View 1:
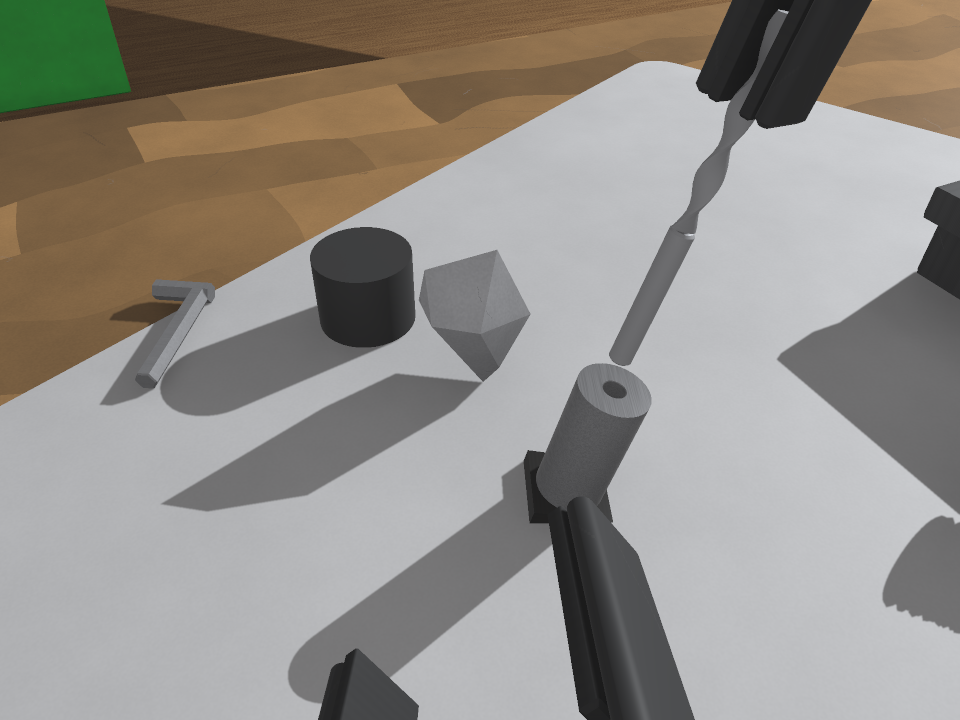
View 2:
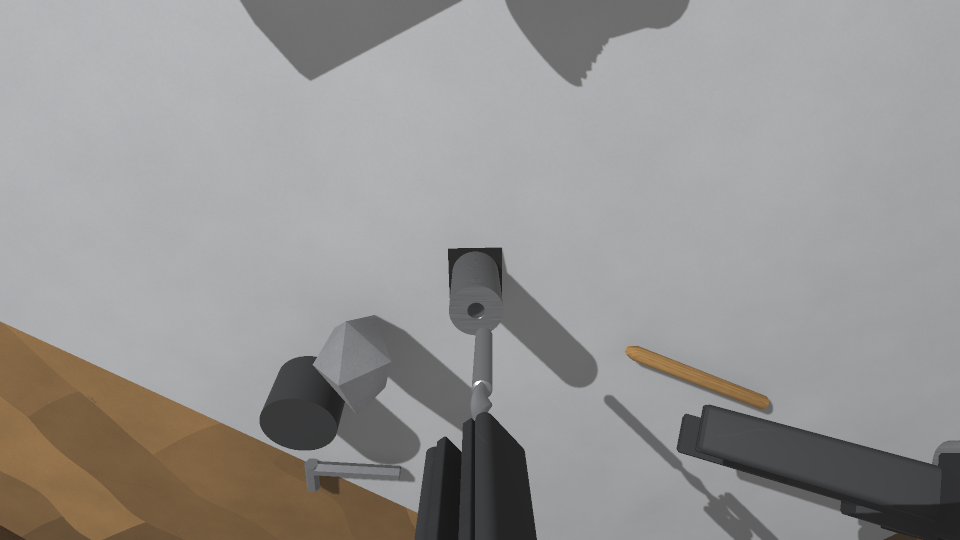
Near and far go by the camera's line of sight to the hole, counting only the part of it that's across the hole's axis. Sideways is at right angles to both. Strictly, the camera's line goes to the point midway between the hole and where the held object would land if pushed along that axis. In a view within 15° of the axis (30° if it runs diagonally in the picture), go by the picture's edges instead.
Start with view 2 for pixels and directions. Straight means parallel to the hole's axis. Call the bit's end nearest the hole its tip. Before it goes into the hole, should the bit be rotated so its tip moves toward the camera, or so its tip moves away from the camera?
It should be rotated so its tip moves toward the camera.
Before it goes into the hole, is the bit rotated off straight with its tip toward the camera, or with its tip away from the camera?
It's rotated with its tip away from the camera.
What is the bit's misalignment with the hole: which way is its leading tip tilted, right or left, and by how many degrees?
Right, 2 degrees
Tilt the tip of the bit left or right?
Left
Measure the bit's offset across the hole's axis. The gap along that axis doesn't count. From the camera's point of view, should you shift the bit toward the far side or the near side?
The near side
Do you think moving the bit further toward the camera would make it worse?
No
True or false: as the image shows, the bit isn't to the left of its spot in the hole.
True
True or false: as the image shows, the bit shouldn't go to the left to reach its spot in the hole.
False
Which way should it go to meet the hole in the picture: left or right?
Left
